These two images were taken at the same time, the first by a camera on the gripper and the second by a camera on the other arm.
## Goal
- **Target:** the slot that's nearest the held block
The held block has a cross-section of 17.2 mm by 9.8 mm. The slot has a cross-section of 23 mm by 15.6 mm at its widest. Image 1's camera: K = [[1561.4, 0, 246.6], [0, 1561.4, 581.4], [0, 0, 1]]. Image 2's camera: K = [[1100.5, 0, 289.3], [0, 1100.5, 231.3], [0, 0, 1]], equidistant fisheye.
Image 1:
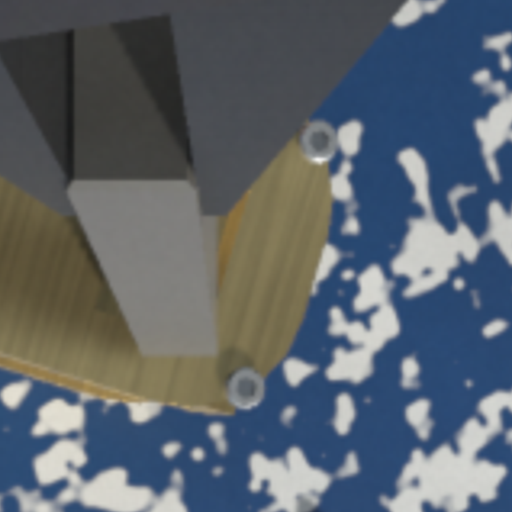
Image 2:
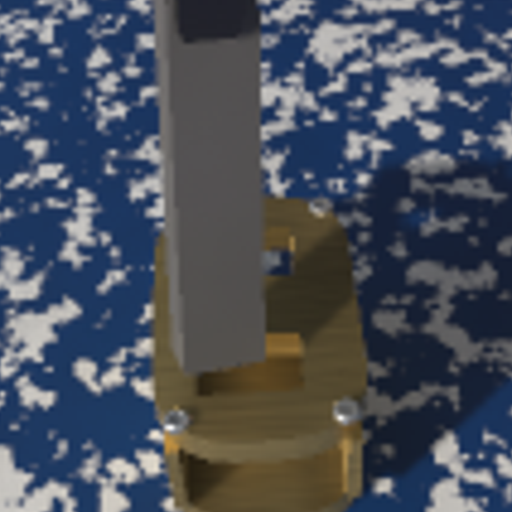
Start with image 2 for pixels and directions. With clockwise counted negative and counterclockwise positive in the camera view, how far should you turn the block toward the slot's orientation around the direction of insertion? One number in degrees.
-16°

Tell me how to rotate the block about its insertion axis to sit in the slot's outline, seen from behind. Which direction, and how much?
Clockwise, 16 degrees

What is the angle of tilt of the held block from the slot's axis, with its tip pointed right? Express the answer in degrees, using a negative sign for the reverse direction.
-3

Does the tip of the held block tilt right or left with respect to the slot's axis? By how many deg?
Left, 3°

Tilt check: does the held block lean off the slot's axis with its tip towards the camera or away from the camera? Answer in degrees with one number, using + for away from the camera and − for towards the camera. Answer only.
-18

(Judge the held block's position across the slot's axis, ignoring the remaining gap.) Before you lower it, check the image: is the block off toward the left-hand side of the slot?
Yes

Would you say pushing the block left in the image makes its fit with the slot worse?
Yes

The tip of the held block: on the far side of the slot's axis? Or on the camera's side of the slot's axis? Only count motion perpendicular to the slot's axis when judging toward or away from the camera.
Camera's side

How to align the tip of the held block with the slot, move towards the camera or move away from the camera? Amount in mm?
Away, 1 mm
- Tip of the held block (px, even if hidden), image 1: (180, 290)
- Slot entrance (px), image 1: (174, 244)
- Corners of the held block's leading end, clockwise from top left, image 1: (147, 229), (212, 229), (212, 351), (147, 351)
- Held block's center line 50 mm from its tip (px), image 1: (158, 196)
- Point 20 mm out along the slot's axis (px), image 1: (215, 231)
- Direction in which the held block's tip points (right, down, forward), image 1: [0.00, 0.00, 1.00]
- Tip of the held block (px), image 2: (218, 358)
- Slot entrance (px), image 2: (248, 363)
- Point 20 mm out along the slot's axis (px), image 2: (243, 300)
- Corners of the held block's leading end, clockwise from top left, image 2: (176, 355), (249, 341), (261, 361), (187, 376)
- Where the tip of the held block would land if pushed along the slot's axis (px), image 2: (220, 370)
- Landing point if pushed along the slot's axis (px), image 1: (172, 291)
